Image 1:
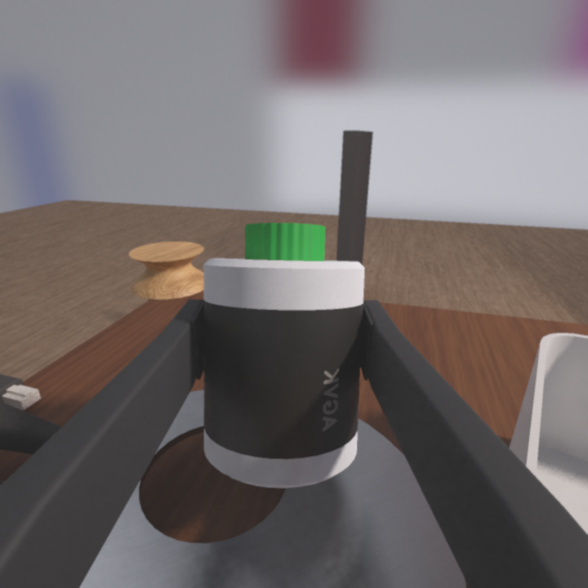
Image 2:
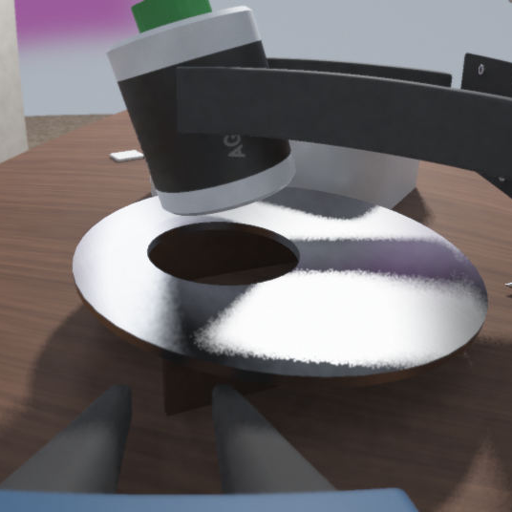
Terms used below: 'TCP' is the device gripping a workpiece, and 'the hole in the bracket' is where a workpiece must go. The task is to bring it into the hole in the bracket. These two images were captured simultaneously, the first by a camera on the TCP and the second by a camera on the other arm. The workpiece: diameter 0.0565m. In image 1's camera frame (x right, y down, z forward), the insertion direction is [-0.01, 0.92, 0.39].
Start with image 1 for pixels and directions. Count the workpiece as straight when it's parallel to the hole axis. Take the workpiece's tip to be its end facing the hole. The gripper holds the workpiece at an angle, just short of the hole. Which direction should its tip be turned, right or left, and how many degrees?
Right, 3 degrees
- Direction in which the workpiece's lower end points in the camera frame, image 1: [-0.02, 0.99, 0.11]
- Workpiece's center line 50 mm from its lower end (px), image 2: (192, 72)
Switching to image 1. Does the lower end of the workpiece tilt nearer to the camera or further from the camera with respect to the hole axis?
Nearer
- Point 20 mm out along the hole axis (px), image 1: (212, 433)
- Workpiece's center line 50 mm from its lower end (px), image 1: (283, 315)
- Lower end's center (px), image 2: (229, 189)
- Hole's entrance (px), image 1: (215, 472)
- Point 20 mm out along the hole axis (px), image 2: (224, 199)
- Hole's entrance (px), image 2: (223, 249)
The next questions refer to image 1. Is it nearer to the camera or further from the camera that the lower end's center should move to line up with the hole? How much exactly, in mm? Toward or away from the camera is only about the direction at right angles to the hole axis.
Further, 5.7 mm
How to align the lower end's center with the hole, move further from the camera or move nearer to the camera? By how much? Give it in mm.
Further, 5.7 mm
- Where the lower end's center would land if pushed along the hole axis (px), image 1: (280, 477)
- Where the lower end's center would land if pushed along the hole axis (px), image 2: (228, 224)
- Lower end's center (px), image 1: (280, 446)
